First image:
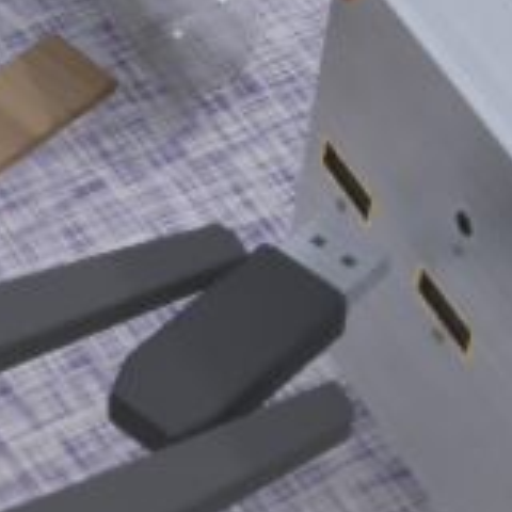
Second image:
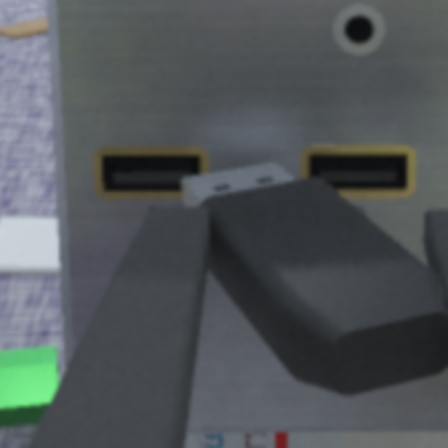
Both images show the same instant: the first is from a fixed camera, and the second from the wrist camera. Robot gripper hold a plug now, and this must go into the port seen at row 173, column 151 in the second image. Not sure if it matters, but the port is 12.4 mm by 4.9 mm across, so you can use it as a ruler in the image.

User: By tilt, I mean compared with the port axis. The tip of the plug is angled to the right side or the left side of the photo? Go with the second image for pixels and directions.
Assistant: It is angled to the left side.
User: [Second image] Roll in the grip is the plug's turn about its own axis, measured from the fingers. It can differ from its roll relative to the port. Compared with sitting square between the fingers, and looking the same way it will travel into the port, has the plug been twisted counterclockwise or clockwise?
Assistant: counterclockwise
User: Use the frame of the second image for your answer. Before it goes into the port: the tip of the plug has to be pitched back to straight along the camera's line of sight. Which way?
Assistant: Toward the lens
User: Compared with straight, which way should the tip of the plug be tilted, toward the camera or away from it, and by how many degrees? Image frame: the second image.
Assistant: Toward the camera, 5.6°
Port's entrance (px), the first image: (347, 180)
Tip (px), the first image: (357, 240)
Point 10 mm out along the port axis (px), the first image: (286, 202)
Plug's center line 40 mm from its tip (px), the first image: (171, 400)
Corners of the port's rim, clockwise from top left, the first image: (326, 139), (372, 199), (367, 222), (322, 162)
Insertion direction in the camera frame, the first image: [0.90, -0.25, 0.35]
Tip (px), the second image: (230, 187)
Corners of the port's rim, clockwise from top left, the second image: (100, 154), (200, 154), (201, 191), (102, 191)
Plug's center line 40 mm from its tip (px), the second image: (363, 322)
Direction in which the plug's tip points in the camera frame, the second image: [-0.35, -0.20, 0.91]
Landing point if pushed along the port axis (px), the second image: (231, 174)
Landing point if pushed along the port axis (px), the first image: (383, 231)
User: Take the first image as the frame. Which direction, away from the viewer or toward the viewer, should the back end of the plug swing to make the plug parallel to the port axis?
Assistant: Away
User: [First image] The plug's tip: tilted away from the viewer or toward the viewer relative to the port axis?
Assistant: Away
